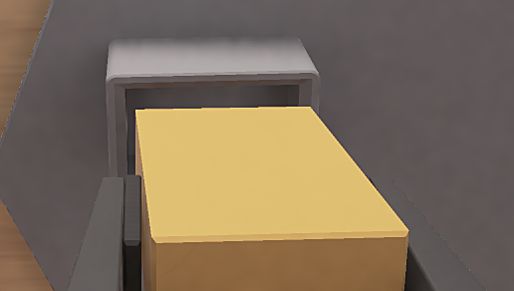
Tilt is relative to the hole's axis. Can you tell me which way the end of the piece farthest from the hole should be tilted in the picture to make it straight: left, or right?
Left

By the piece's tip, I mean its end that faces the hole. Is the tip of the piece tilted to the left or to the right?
The tip is tilted to the left.

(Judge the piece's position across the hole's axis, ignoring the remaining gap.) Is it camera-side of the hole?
Yes.

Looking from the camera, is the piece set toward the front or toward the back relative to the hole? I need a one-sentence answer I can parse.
It is set toward the front.

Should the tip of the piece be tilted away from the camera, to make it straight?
No

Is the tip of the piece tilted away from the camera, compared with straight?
Yes
